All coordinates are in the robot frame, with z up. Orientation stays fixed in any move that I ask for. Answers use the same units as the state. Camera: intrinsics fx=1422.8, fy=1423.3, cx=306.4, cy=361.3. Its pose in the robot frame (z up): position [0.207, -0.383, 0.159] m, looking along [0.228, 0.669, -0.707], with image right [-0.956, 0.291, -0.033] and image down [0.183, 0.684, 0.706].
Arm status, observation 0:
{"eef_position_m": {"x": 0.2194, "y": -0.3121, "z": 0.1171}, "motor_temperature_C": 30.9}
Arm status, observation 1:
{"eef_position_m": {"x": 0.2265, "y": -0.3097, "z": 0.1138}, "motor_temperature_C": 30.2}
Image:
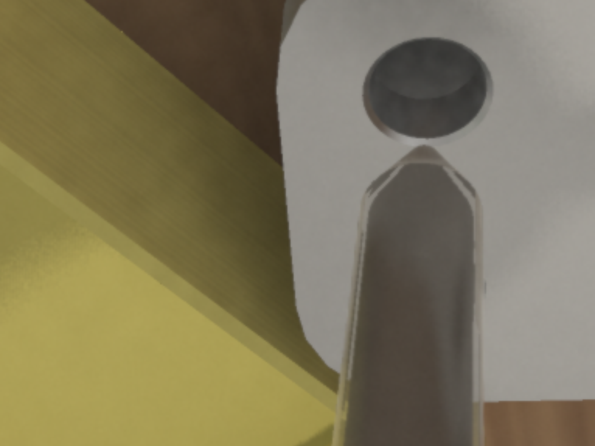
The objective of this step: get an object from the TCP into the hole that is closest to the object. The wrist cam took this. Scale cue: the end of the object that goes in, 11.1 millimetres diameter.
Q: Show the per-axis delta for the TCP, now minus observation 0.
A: {"x": 0.0071, "y": 0.0024, "z": -0.0033}
